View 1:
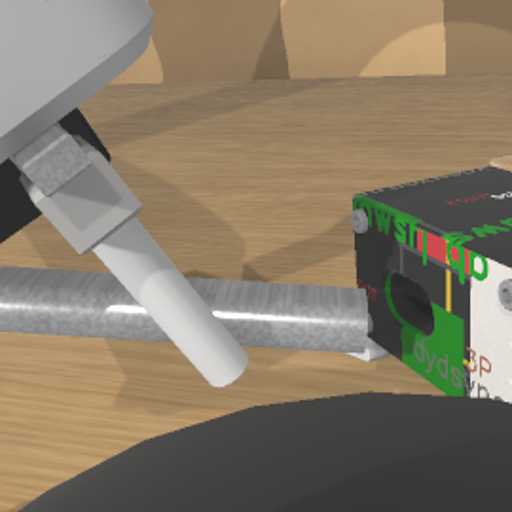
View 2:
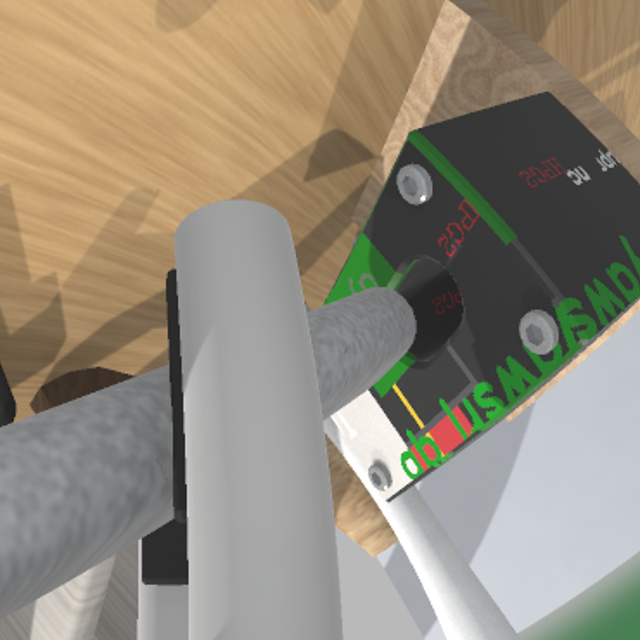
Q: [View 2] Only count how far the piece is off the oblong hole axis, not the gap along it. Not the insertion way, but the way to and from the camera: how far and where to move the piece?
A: 1.1 mm closer to the camera

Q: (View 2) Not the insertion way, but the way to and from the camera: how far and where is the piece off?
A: 1.1 mm too far from the camera

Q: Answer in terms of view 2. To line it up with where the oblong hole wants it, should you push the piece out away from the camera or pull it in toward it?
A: Pull in

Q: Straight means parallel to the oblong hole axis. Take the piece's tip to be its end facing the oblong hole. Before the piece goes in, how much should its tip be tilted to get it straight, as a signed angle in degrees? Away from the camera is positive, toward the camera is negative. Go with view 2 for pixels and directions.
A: -27.9°

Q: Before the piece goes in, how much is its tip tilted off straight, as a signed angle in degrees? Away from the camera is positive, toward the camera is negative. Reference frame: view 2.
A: +27.9°

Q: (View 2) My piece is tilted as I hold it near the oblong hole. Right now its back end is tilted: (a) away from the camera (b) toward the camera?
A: b
